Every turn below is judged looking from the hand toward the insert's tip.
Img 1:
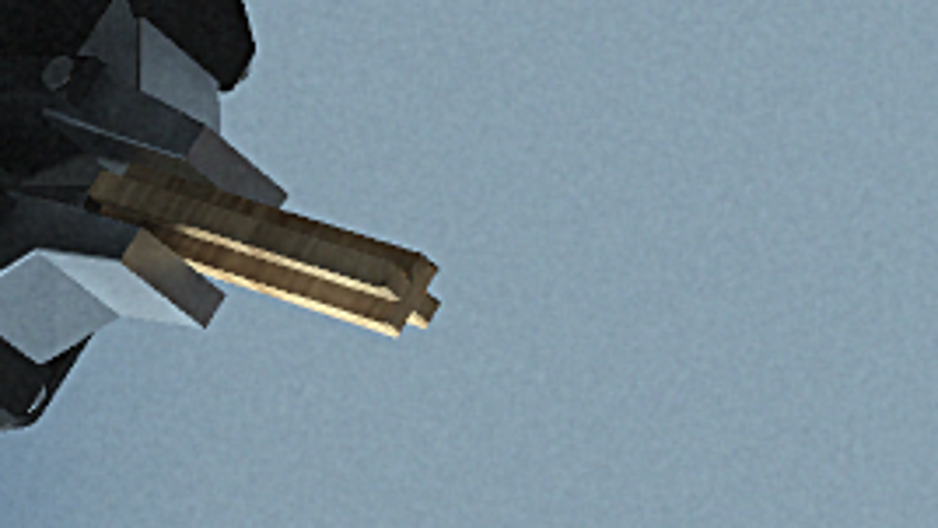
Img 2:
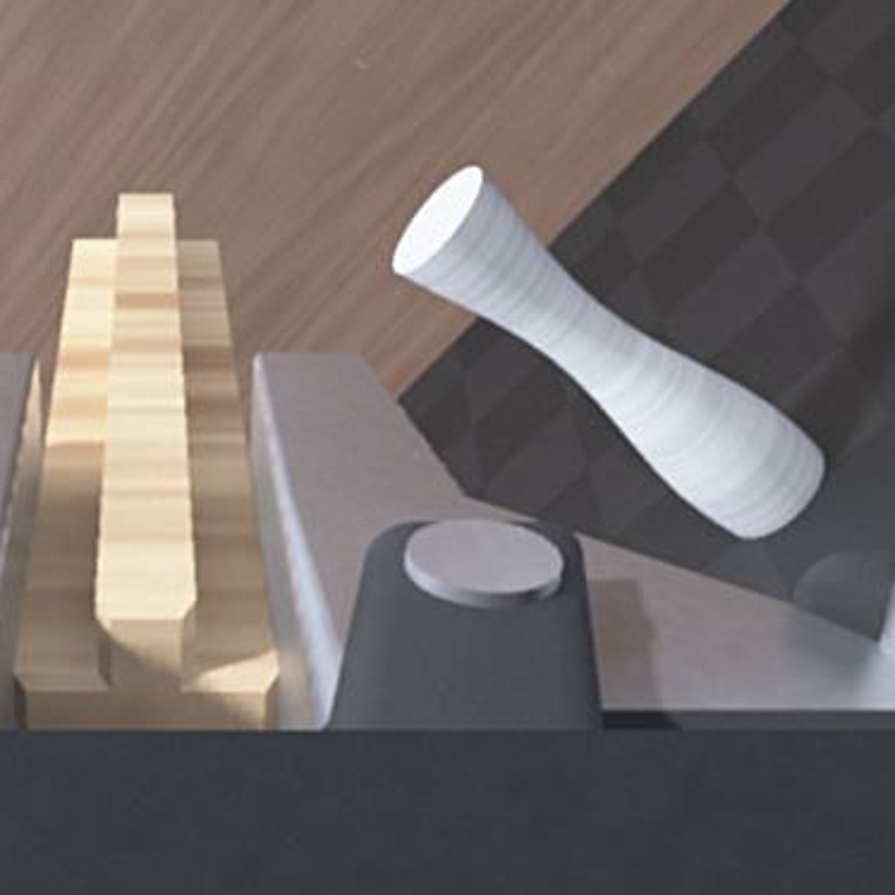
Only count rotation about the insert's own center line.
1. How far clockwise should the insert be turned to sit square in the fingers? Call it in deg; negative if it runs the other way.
0.1
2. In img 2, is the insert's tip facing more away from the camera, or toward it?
Away
